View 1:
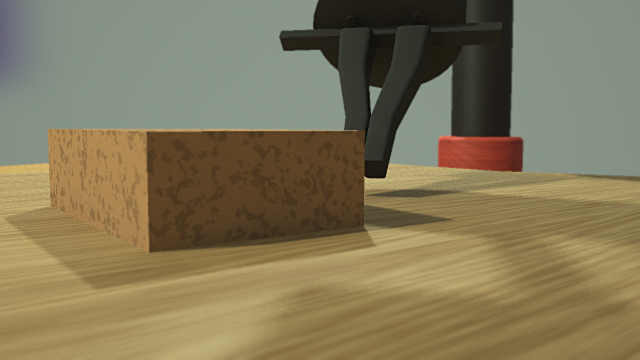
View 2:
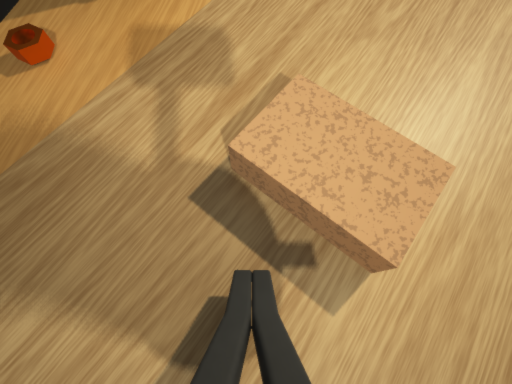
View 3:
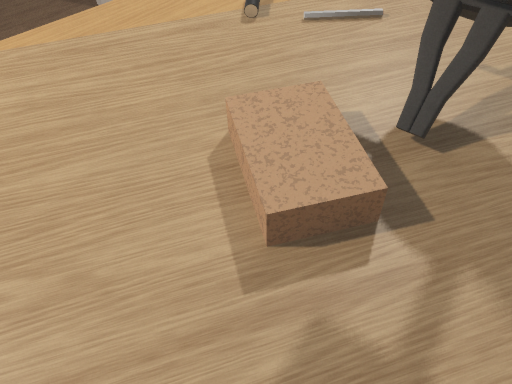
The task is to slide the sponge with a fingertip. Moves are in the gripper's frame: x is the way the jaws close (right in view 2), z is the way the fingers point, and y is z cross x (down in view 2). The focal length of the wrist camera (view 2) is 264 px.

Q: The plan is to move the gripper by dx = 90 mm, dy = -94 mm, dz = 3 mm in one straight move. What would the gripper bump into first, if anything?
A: Nothing

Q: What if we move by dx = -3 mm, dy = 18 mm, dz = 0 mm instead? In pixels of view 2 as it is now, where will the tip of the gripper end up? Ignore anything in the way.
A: (246, 306)
